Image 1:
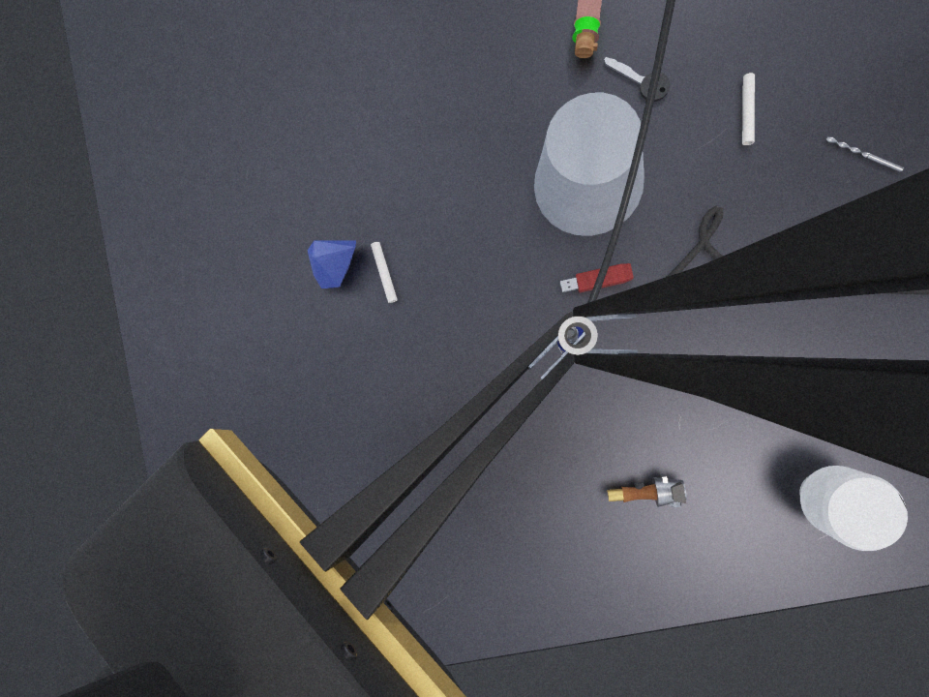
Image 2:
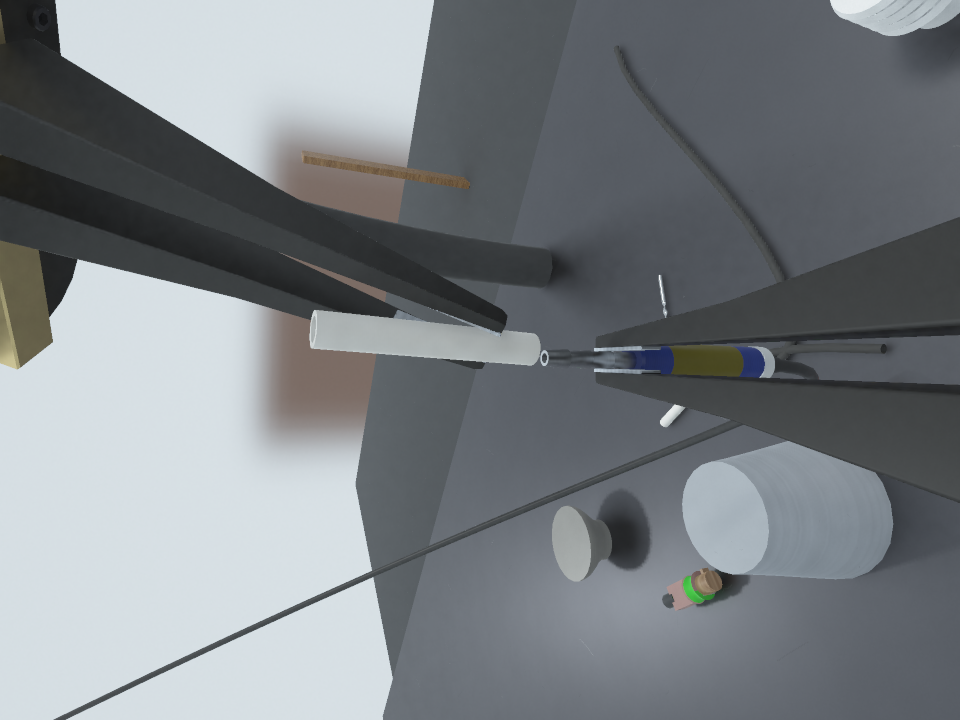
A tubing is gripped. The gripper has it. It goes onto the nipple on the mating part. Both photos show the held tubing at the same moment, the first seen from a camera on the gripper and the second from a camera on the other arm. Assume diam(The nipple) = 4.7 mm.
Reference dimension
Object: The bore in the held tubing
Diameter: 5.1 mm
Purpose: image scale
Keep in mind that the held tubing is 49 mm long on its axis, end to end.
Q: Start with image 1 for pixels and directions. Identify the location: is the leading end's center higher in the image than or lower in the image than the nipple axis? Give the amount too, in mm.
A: 1 mm lower

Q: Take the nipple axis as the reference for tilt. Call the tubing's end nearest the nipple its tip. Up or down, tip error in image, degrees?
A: Up 4°

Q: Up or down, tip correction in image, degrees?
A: Down 4°

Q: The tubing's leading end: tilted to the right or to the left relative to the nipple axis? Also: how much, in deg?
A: 0°

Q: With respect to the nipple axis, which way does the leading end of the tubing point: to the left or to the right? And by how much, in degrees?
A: 0°
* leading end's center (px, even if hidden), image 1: [576, 335]
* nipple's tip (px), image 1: [570, 332]
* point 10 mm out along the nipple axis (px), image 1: [570, 329]
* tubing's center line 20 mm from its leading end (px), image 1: [576, 335]
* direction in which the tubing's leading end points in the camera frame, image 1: [0.20, -0.02, 0.98]
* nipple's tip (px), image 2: [544, 358]
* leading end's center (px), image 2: [532, 349]
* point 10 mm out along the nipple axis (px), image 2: [505, 356]
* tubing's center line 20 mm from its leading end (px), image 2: [453, 342]
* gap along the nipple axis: 3 mm
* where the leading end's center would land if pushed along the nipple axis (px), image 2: [544, 349]
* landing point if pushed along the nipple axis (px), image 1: [575, 336]

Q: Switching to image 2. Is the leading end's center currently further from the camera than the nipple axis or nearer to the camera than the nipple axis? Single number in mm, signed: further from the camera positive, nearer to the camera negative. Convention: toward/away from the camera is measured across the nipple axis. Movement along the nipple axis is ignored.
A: 0
